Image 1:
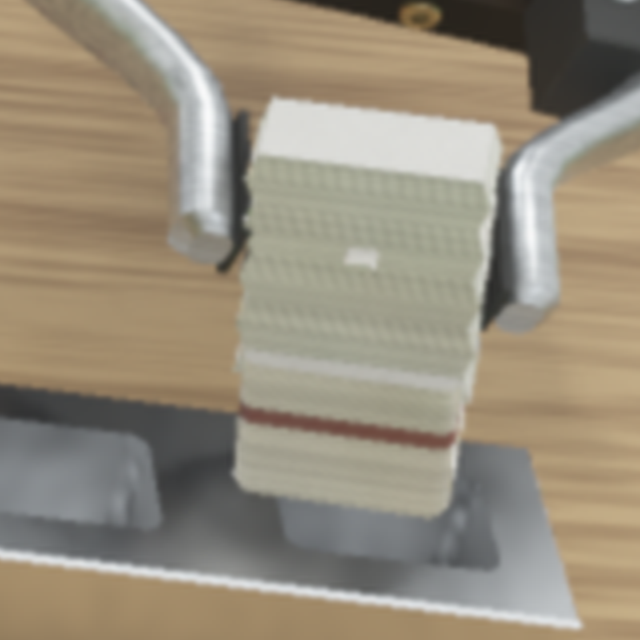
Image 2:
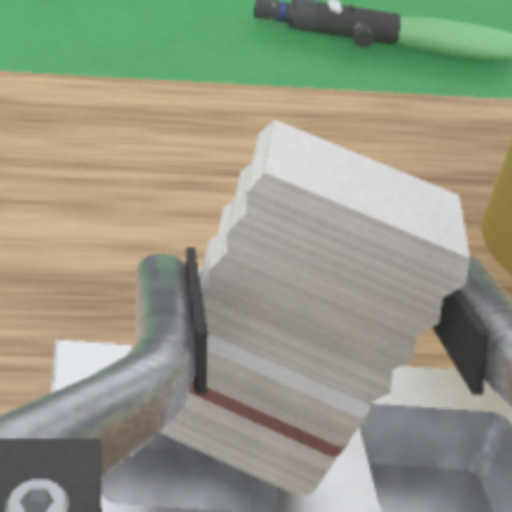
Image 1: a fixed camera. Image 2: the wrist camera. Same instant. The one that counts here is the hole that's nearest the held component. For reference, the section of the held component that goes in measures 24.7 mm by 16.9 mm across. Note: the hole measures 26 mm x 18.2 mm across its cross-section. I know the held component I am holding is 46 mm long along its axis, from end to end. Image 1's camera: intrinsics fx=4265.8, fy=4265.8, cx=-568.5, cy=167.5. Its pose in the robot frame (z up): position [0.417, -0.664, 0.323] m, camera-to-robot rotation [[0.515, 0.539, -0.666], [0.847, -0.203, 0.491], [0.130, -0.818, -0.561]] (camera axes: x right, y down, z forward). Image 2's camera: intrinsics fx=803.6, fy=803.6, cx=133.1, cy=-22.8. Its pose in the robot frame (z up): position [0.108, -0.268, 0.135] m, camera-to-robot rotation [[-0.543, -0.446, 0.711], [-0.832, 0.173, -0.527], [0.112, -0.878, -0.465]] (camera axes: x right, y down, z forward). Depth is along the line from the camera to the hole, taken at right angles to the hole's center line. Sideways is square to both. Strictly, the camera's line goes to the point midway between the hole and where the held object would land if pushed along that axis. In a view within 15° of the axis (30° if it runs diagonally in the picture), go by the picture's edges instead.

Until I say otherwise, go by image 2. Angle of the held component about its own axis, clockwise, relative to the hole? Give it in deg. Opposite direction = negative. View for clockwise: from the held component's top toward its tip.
15.3
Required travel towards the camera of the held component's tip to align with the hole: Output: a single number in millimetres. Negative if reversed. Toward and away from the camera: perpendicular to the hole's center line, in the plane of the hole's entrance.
2.7
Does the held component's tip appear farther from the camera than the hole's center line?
yes
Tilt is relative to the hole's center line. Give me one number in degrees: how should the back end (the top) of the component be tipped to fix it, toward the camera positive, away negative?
+3.5°
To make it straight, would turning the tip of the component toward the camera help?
No
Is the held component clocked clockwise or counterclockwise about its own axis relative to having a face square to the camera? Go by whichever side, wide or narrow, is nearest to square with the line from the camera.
counterclockwise
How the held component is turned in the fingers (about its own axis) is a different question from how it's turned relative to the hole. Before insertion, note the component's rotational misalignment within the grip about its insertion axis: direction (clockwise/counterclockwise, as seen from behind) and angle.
Clockwise, 15.3°
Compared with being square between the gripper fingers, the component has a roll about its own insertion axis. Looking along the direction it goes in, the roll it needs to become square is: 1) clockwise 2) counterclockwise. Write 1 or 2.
2
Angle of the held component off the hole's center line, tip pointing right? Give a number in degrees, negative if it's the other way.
-9.7
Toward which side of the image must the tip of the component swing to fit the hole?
Right
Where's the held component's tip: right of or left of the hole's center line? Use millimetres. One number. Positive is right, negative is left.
5.9
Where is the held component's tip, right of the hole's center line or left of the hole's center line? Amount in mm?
right, 5.9 mm
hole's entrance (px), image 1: (384, 511)
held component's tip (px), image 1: (347, 462)
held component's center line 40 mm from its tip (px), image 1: (372, 184)
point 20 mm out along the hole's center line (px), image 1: (427, 379)
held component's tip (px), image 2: (235, 414)
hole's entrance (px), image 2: (186, 445)
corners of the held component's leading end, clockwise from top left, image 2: (173, 338), (313, 401), (307, 500), (149, 427)
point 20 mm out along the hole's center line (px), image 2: (206, 357)
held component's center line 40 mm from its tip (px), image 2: (345, 220)
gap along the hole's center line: 7.1 mm
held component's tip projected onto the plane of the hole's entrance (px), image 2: (227, 443)
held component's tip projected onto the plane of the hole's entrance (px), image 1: (332, 509)
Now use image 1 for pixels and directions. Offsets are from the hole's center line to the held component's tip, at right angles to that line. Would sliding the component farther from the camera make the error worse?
No
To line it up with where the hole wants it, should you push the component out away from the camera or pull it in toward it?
Push out
